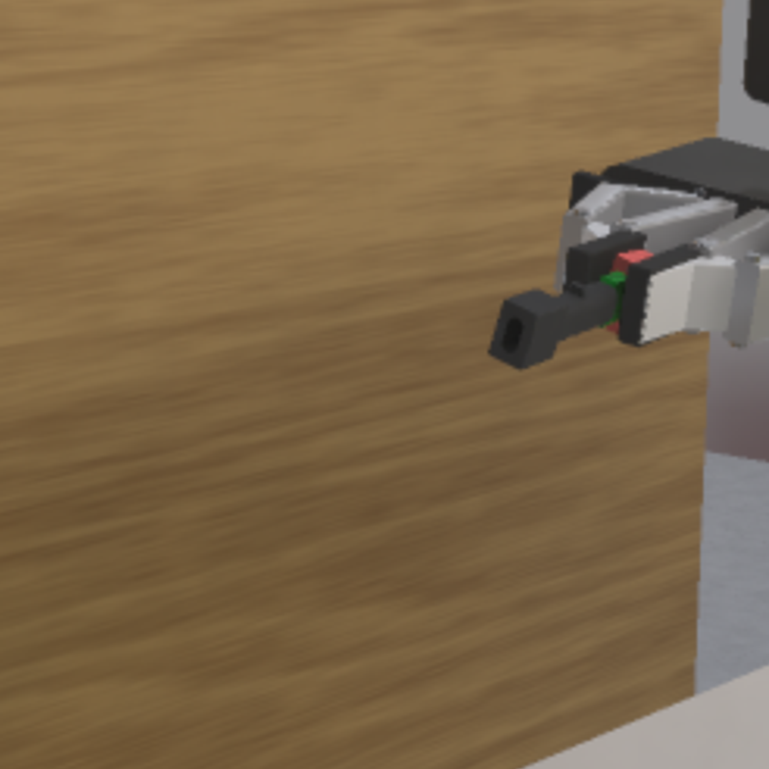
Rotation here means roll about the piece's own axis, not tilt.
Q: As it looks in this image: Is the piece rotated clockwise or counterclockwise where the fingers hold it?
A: clockwise
